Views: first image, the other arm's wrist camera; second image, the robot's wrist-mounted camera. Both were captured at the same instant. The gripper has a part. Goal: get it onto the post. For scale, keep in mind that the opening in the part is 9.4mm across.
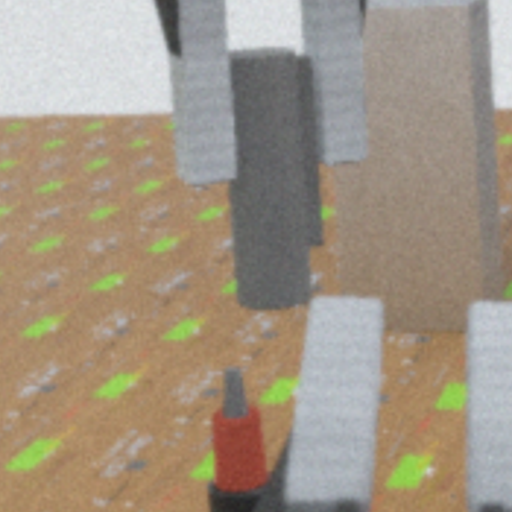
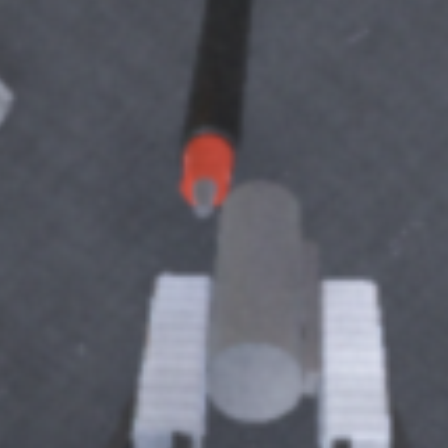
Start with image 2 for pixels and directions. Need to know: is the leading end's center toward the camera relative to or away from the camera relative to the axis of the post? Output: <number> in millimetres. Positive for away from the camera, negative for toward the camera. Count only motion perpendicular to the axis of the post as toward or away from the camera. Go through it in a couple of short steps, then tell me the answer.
Image 2: leading end at (260, 214), post at (202, 210)
Image 1: leading end at (274, 299), post at (232, 369)
Let g be the gap along the axis, d the offset away from image 2's camera, and s the offset to the right in image 2
s ≈ 9.4 mm
In image 2 it looks -0.6 mm out along the axis: 0.52 g + 0.85 d - 0.04 s = -0.6
In image 1 it looks 10.5 mm out along the axis: 0.95 g - 0.32 d + 0.08 s = 10.5
Solving: g = 8.4 mm, d = -5.4 mm
Answer: -5.4
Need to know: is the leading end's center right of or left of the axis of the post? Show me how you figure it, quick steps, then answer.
Leading end at (260, 214), post at (202, 210)
Gap along the axis ≈ 8.5 mm
Pushed straight on, it lands at (261, 187)
Its miss has a component of 57.3 px right
Scale that way ≈ 6.09 px/mm
Offset = 57.3 / 6.09 = 9.4 mm
Answer: right
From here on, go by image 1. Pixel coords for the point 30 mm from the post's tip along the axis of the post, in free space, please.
(217, 185)
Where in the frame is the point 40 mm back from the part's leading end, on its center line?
(257, 57)
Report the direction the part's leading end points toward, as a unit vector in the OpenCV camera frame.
[0.06, 0.99, 0.15]
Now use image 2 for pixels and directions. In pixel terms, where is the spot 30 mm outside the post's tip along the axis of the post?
(187, 320)
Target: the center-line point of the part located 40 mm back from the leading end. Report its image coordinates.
(254, 377)
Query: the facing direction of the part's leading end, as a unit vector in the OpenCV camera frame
[0.01, -0.44, 0.90]
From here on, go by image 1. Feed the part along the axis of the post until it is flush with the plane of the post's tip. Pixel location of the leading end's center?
(278, 349)
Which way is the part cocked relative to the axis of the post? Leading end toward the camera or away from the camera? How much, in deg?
0°
